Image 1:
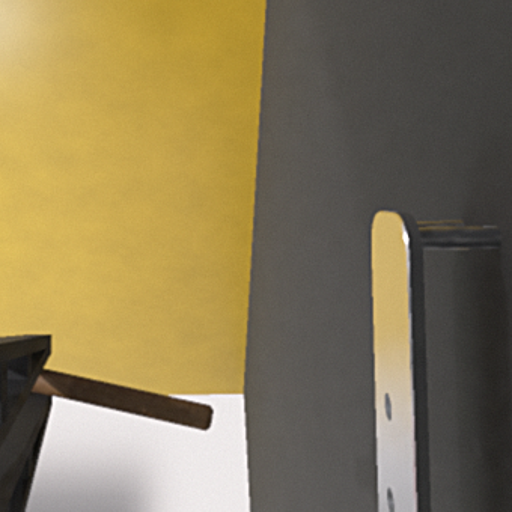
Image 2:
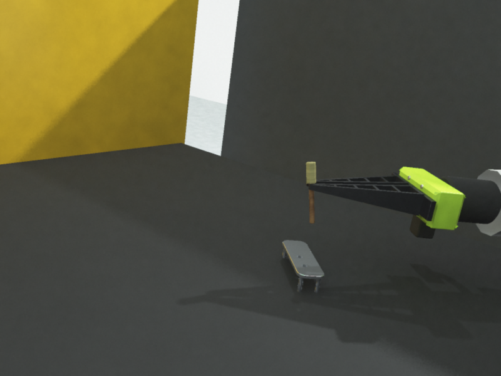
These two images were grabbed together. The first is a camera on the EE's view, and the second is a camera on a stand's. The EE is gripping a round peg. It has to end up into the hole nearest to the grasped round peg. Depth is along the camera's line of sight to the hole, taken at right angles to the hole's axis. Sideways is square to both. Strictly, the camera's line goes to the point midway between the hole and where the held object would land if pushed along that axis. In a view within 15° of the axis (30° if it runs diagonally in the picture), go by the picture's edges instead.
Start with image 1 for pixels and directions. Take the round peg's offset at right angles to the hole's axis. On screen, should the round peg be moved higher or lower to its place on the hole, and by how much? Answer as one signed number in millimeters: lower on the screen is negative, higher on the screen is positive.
+2 mm
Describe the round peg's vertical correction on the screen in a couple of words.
Move it up
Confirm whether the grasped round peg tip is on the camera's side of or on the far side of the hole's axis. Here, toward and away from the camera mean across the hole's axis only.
camera's side
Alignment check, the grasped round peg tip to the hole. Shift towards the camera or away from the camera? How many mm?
away, 7 mm
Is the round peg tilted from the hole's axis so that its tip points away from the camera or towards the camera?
towards
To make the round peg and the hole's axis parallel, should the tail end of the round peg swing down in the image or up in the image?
down
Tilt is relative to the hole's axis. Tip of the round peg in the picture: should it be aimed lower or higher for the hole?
higher
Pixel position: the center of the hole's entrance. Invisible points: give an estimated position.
(388, 406)
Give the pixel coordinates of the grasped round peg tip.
(211, 418)
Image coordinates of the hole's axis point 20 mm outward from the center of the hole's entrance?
(305, 407)
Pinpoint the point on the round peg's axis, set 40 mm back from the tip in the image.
(50, 382)
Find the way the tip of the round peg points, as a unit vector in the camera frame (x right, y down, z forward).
[0.97, 0.15, -0.18]
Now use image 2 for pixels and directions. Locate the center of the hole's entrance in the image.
(299, 256)
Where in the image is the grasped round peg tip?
(312, 223)
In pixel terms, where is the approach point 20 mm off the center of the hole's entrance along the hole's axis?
(302, 241)
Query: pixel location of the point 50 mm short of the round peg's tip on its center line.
(311, 179)
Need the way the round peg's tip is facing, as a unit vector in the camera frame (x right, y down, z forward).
[0.04, 0.99, 0.16]
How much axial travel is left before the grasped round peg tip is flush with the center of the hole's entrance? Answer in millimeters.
43 mm
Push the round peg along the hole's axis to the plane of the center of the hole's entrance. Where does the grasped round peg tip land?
(306, 257)
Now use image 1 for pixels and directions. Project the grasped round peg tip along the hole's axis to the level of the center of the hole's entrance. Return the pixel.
(397, 417)
